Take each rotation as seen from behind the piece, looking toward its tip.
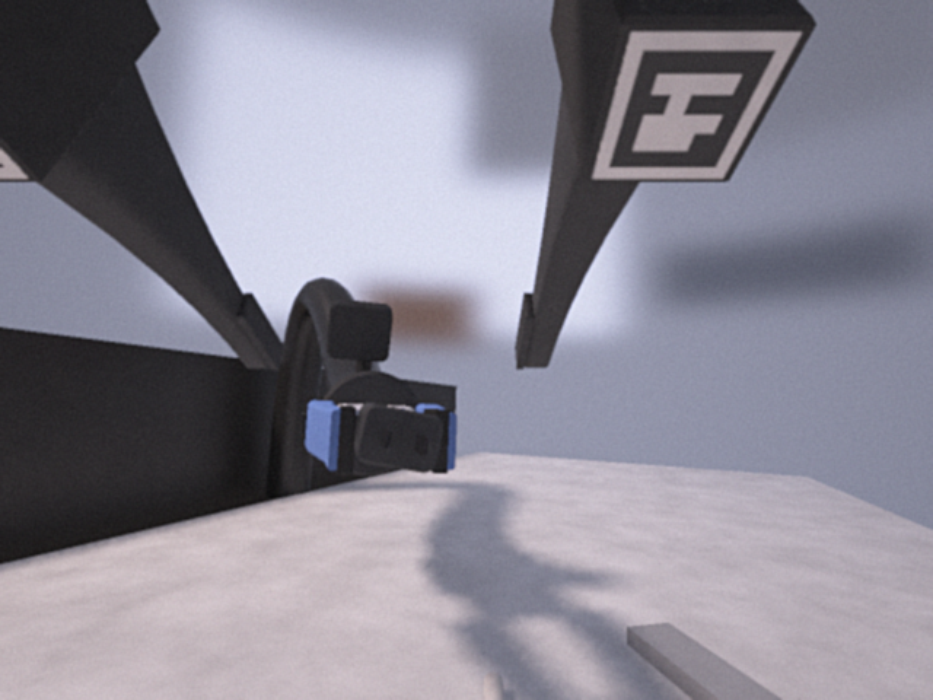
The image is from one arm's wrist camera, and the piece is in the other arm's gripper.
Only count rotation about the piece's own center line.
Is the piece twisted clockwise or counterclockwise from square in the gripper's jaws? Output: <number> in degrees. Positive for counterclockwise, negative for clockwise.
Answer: +9.5
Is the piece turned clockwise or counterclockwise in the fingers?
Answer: counterclockwise
